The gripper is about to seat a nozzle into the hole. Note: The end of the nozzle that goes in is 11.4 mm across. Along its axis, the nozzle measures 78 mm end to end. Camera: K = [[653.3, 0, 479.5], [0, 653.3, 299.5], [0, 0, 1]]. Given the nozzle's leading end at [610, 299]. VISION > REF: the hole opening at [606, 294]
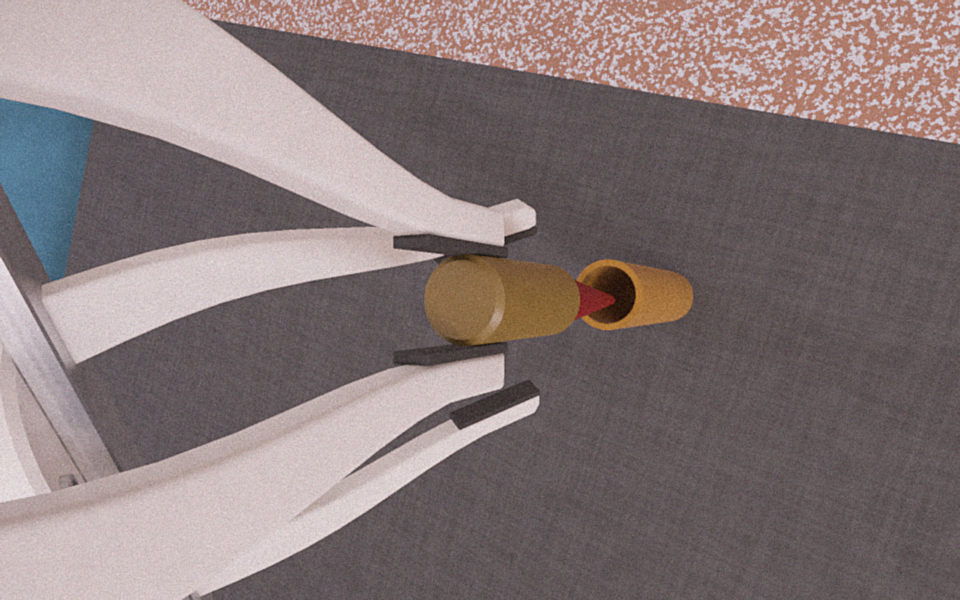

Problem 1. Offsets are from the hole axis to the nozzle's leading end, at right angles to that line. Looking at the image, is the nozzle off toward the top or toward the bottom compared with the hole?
It's off toward the bottom of the image.
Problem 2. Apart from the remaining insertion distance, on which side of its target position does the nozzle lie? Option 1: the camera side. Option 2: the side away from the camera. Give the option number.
1
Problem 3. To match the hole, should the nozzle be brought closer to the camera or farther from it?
Farther
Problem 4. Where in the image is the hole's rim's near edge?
[636, 295]
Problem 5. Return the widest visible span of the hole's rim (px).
58
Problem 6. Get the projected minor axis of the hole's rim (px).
57
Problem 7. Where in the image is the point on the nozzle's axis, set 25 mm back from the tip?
[578, 299]
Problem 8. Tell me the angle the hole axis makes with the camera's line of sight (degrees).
16
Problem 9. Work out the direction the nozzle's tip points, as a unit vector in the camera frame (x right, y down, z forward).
[0.46, 0.00, 0.89]
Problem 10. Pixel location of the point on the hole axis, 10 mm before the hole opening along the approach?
[595, 294]
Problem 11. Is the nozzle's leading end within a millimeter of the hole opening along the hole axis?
Yes
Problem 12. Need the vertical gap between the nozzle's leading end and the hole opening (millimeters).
0
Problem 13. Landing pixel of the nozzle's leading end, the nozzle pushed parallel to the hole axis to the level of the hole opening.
[610, 299]
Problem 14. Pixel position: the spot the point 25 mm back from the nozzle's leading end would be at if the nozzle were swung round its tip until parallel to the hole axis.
[578, 299]
